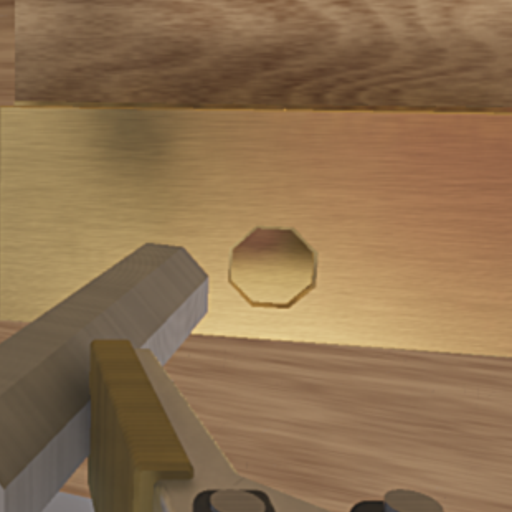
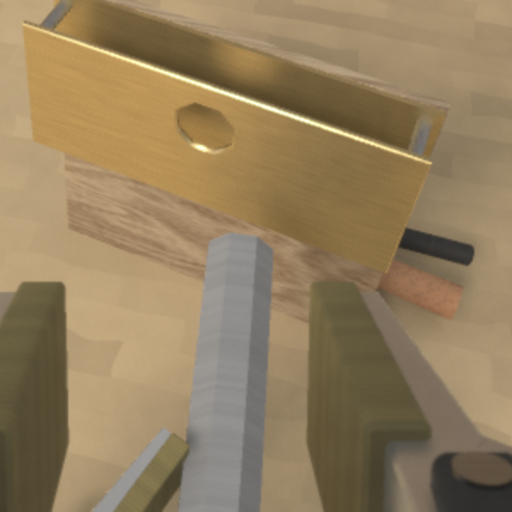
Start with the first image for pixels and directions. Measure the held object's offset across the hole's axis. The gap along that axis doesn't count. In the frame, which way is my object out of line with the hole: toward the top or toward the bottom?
top
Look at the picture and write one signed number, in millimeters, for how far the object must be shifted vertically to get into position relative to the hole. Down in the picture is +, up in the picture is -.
+4.3 mm
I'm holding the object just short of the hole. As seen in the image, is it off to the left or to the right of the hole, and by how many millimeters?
To the left, 28.4 mm
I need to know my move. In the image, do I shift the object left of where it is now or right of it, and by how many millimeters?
Right of it, 28.4 mm
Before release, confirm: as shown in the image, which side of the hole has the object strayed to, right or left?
Left
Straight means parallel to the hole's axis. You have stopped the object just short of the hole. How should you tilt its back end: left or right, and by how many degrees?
Right, 16°
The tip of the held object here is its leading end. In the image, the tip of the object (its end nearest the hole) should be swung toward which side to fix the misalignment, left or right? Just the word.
left
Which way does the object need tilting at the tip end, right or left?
Left
